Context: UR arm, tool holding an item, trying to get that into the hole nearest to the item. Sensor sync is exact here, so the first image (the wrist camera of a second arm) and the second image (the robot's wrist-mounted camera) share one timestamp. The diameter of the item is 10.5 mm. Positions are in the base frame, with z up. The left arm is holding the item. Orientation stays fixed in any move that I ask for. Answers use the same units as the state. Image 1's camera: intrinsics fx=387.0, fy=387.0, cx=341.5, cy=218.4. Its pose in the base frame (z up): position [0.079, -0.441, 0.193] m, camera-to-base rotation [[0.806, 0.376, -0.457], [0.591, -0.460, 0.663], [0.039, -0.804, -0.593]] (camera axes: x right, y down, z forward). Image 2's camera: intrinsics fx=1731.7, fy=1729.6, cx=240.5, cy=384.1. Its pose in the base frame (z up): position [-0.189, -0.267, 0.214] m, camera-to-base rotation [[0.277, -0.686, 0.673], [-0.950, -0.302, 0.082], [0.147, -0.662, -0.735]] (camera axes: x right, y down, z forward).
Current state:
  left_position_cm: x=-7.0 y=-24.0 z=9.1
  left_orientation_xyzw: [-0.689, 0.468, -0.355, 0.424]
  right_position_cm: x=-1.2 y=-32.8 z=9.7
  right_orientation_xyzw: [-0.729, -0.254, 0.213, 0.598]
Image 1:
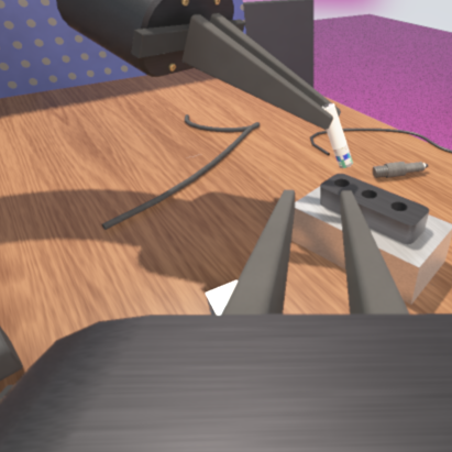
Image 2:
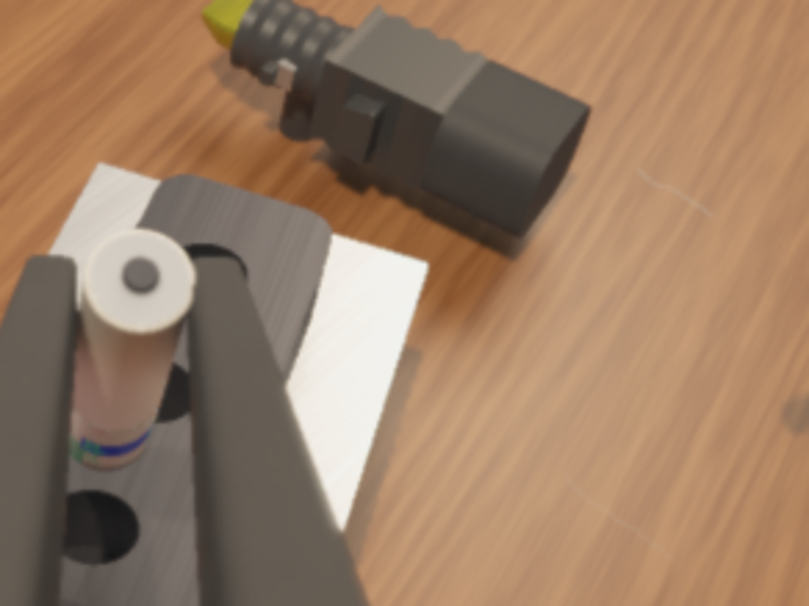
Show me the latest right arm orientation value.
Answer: [-0.729, -0.254, 0.213, 0.598]
